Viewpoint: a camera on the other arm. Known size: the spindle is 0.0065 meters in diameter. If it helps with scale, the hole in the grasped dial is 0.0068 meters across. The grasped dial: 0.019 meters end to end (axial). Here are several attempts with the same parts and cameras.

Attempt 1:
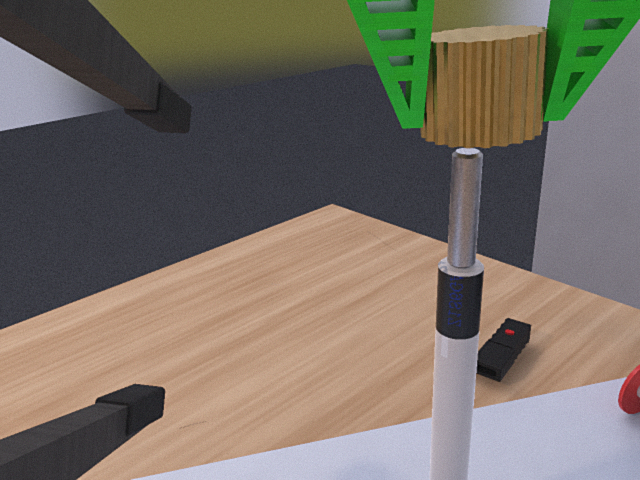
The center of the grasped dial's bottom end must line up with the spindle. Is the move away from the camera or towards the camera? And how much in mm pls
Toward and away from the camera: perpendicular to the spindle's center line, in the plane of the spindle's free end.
Away, 3.6 mm
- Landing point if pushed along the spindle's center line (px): [478, 156]

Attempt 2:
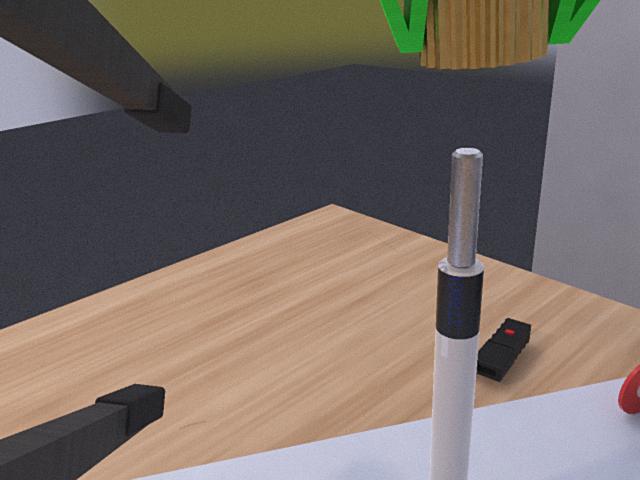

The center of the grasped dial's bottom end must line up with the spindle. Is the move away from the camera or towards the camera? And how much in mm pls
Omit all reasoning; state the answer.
Away, 3.6 mm
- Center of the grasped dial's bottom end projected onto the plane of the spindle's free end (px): [475, 156]

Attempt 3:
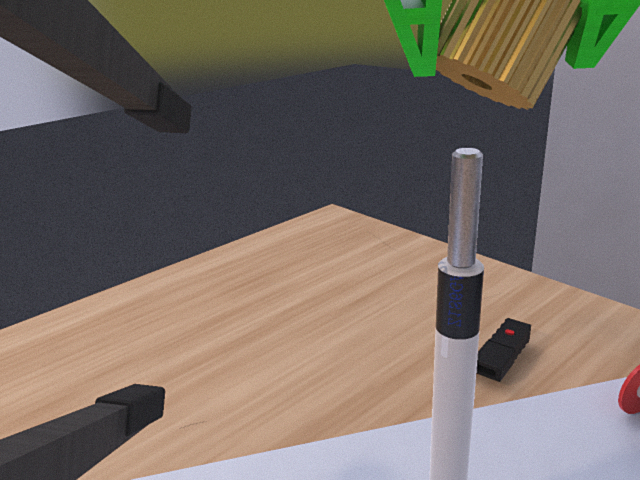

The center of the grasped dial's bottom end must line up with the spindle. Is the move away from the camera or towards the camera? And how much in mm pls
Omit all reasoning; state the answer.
Away, 2.7 mm
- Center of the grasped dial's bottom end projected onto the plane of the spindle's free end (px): [472, 154]

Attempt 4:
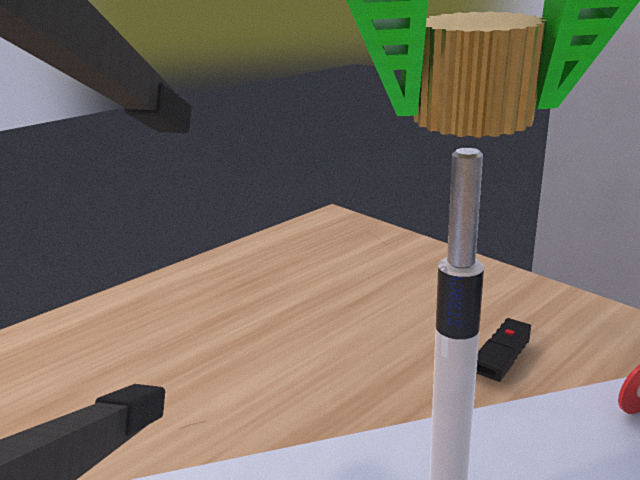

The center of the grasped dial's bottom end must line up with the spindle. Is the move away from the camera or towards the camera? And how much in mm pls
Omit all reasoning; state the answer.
Away, 2.0 mm
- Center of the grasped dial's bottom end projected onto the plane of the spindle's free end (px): [470, 153]
